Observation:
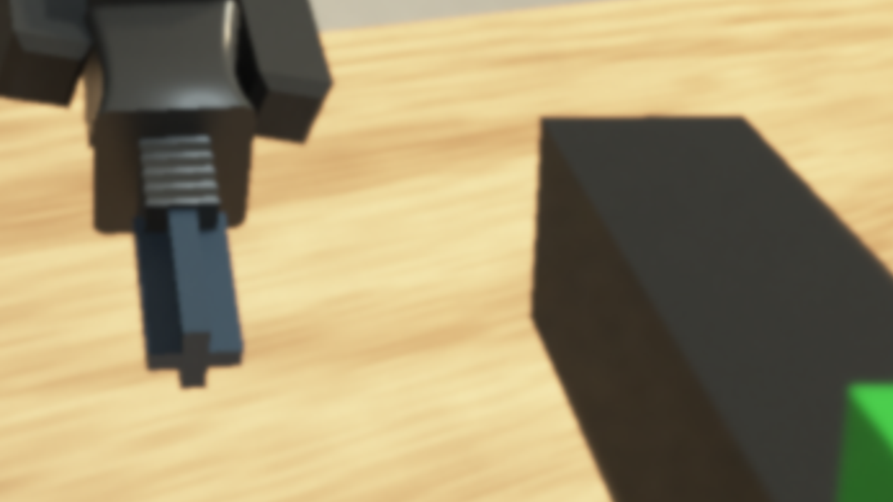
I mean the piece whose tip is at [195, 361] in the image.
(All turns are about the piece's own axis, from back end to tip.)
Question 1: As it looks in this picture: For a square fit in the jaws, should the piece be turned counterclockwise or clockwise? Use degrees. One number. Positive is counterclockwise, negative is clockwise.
-16
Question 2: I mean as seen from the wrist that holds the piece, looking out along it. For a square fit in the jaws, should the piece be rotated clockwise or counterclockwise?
counterclockwise
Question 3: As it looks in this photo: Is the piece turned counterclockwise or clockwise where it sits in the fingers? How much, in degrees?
counterclockwise, 16°
